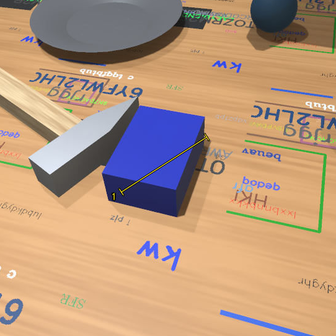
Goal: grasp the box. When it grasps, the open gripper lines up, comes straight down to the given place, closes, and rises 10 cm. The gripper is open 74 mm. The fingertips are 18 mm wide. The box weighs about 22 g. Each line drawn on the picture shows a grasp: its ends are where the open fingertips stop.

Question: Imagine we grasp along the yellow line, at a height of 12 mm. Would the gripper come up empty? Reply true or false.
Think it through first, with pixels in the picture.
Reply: Open fingertips: (121, 192) and (206, 137)
Way in: a finger hits the box at (200, 116).
Answer: true
